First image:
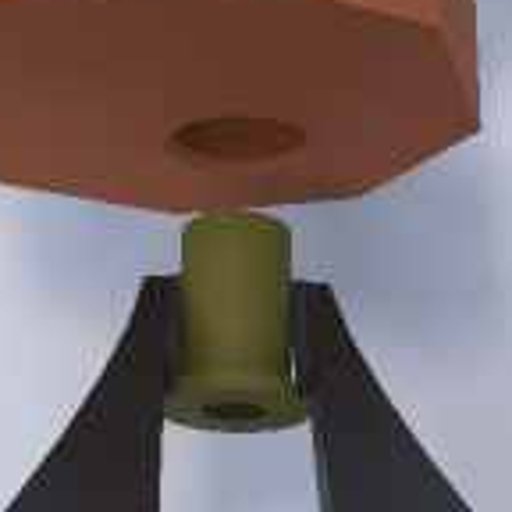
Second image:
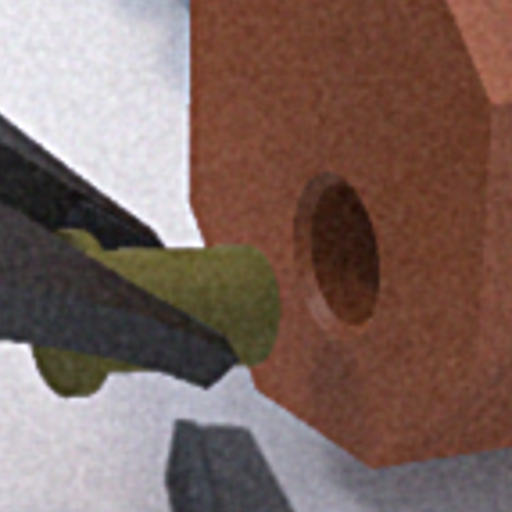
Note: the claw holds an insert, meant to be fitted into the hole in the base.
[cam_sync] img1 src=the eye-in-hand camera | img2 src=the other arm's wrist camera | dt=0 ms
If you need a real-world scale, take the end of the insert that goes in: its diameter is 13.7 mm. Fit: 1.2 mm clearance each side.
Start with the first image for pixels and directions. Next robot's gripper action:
Swing the insert's back end 7 degrees away from the camera, pivoting on its tip. Move the insert 6 mm toward the camera. Then push it straight in.

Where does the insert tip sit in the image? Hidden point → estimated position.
(236, 233)

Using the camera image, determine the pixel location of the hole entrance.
(241, 147)

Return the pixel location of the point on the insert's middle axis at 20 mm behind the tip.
(233, 388)

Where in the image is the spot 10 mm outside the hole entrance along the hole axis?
(239, 224)

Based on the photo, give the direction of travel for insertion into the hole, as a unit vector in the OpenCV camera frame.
[0.05, -0.95, 0.32]

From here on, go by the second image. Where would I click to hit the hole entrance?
(334, 256)

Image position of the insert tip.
(247, 305)

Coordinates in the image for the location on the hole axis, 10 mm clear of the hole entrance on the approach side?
(252, 267)

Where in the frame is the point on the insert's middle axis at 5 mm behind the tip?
(207, 307)

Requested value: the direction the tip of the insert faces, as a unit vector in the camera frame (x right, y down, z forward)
[0.96, -0.04, 0.28]

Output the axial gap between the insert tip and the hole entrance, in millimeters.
9 mm

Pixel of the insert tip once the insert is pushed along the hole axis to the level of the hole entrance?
(323, 295)

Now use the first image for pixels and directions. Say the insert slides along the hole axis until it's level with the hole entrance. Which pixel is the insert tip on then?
(238, 164)
